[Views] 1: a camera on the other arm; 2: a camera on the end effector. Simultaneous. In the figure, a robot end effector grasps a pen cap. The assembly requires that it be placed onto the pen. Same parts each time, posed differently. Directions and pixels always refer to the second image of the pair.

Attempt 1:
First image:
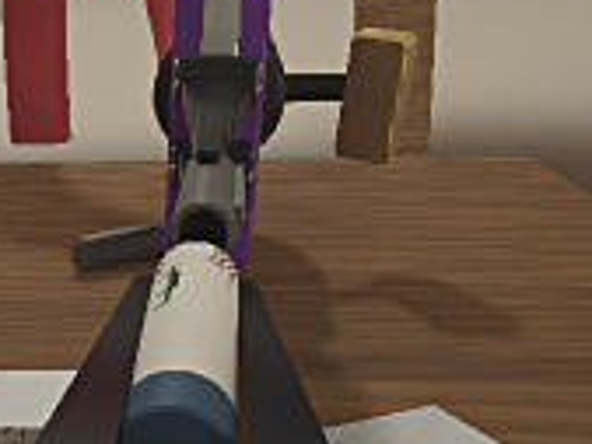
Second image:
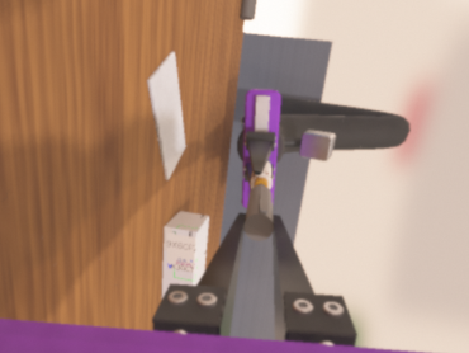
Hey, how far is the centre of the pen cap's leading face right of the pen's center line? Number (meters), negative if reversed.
0.0000
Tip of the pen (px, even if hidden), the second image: [260, 189]
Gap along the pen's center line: 0.0161 m

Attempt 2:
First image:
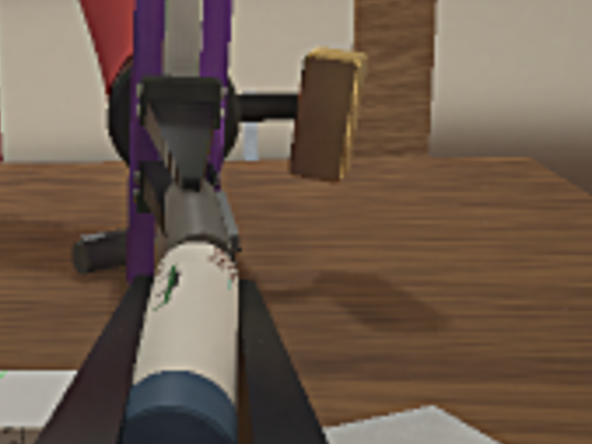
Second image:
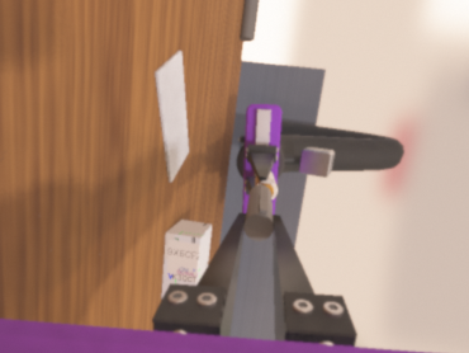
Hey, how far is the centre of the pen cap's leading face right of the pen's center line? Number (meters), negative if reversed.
-0.0047
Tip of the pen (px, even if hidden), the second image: [266, 194]
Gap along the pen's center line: 0.0065 m

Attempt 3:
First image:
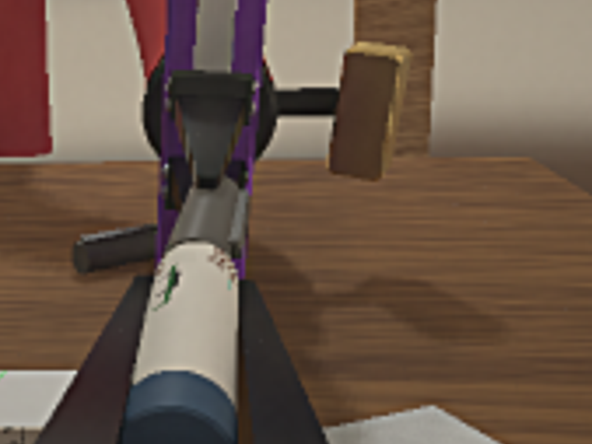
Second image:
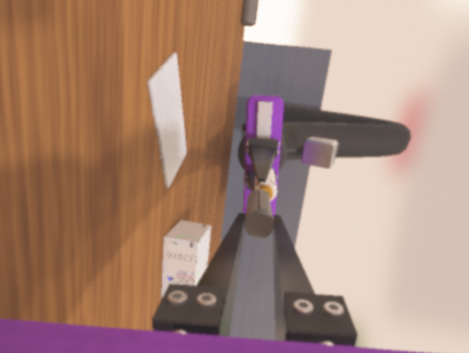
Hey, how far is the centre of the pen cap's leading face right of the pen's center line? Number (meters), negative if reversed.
-0.0051
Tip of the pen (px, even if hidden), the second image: [265, 197]
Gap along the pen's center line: 0.0033 m

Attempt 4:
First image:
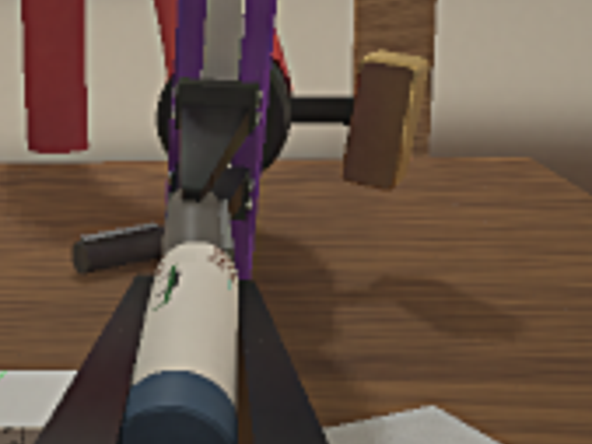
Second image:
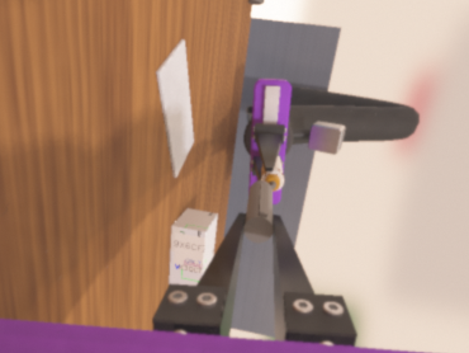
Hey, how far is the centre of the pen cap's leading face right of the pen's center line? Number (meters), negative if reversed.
-0.0085
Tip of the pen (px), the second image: [272, 187]
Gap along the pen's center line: 0.0064 m
